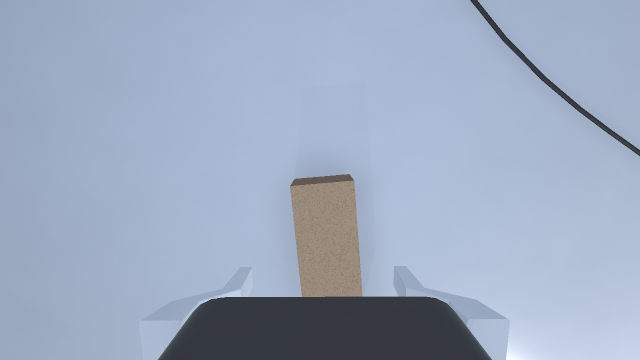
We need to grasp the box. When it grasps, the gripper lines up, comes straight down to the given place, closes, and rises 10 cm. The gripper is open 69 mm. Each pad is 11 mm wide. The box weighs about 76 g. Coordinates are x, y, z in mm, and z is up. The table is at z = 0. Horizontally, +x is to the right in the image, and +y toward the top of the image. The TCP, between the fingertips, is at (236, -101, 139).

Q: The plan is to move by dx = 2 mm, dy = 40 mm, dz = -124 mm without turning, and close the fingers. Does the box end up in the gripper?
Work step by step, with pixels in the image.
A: Open fingertips: (286, 167) and (362, 167)
Their height above the table: 15 mm
Way in: clear.
Between the pads: nothing. They close 3 mm to the side of it.
Answer: No.

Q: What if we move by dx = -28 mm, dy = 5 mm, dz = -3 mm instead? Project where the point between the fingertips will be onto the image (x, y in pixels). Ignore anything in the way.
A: (266, 263)

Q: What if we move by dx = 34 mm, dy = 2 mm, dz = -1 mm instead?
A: (392, 271)

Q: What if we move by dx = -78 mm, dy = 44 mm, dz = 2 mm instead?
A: (153, 188)

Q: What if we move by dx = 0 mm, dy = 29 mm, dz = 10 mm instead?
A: (323, 226)

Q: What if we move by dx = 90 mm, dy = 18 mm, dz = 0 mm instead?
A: (512, 241)

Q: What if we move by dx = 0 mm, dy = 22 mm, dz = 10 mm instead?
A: (323, 241)

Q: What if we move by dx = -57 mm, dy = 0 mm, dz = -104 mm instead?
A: (256, 216)
